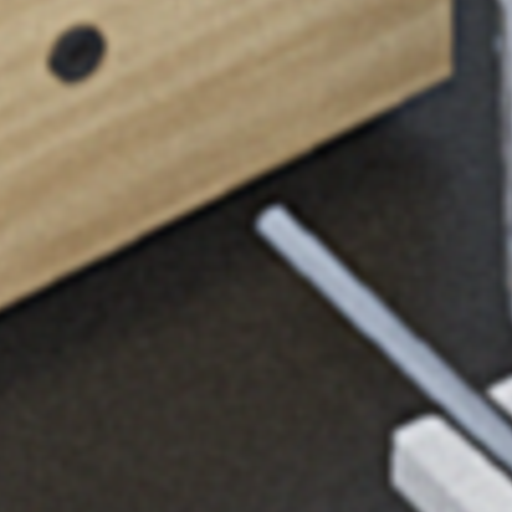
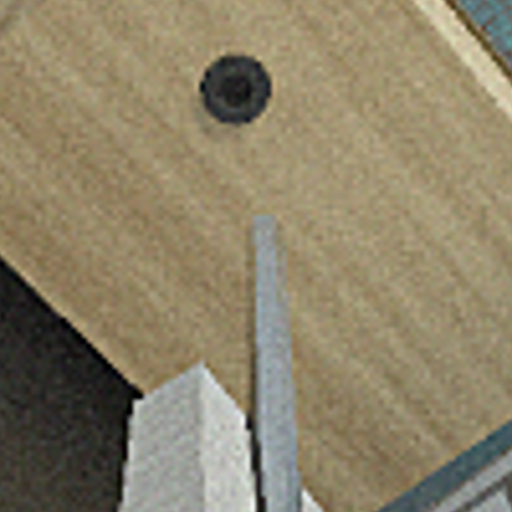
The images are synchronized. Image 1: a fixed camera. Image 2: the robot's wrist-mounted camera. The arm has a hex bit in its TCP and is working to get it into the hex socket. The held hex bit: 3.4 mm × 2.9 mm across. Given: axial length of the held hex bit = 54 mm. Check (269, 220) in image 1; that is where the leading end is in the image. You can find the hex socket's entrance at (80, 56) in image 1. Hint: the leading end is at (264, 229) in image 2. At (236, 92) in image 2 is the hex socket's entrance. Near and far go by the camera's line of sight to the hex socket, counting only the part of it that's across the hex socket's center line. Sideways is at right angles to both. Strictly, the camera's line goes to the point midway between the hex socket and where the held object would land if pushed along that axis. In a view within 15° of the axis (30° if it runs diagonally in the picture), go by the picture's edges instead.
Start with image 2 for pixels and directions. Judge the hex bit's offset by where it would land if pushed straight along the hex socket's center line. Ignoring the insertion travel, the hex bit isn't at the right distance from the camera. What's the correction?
Move it farther from the camera.
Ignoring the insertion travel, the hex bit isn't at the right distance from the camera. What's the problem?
It's too close to the camera.
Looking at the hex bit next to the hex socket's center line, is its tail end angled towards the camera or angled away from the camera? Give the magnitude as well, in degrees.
1.4 degrees away
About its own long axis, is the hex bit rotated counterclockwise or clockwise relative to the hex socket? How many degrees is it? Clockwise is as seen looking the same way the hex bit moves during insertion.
Hard to tell from this view: somewhere between 22.0 degrees clockwise and 18.0 degrees counterclockwise. A closer look or another angle would help.
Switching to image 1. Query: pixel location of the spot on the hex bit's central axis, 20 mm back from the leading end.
(385, 330)
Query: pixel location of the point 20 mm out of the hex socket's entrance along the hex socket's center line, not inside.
(187, 152)
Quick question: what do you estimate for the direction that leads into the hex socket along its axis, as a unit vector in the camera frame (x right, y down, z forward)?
[-0.56, -0.52, 0.64]
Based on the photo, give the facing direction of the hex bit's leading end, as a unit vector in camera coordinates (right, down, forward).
[-0.56, -0.55, 0.61]
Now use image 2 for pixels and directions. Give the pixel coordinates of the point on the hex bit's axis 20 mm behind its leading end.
(269, 350)
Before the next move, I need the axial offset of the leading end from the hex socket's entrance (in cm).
3.6
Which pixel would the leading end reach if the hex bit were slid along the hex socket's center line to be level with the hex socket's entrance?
(246, 78)
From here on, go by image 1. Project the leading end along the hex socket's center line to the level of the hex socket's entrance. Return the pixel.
(76, 46)
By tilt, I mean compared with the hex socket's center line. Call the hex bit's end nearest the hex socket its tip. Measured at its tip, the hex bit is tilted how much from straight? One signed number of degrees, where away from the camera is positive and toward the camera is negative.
-2.2°
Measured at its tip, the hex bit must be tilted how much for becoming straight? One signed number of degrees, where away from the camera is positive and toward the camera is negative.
+2.2°
